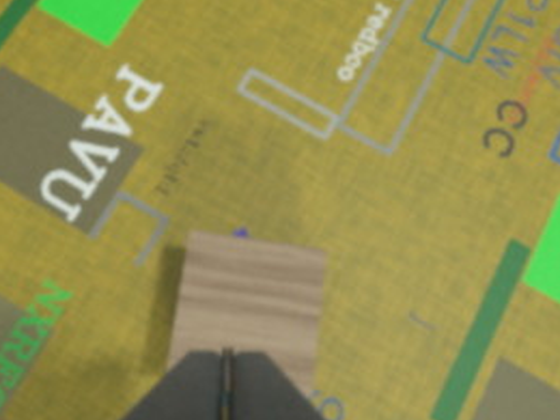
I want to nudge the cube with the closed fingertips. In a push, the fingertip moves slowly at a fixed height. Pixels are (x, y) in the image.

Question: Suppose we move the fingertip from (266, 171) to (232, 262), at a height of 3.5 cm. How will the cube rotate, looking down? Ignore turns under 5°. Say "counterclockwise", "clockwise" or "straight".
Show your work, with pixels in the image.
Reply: In the image, it goes mostly down.
The center of mass is at (247, 313).
The push's line passes left of the center of mass.
Pushing down, left of the center of mass, turns it counterclockwise.
Answer: counterclockwise
